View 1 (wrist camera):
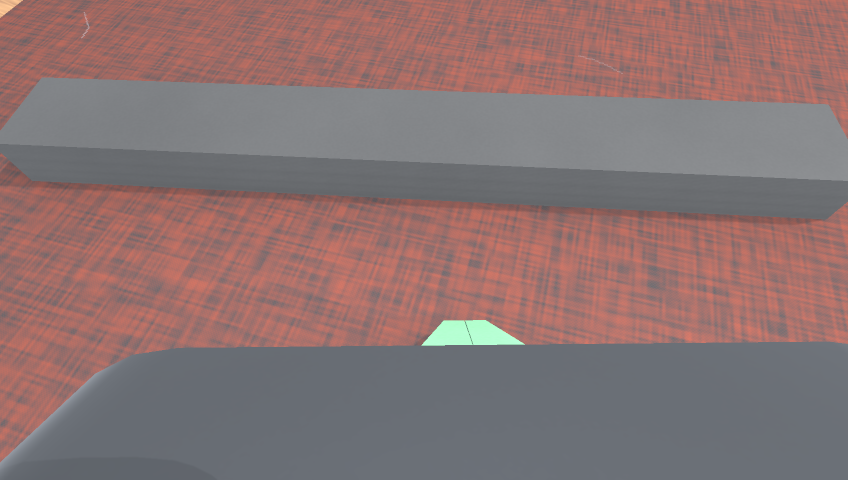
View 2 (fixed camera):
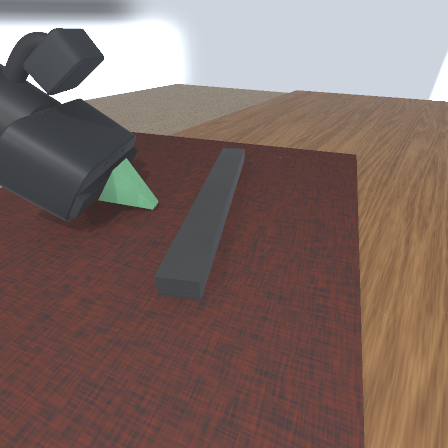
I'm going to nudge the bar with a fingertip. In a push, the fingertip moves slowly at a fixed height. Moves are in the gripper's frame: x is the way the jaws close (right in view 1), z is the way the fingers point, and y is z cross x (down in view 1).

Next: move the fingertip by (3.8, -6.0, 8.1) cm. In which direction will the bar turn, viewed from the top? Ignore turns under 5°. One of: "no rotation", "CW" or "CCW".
CCW

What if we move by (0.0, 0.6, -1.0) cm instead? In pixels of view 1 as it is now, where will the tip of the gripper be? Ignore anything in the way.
(467, 375)
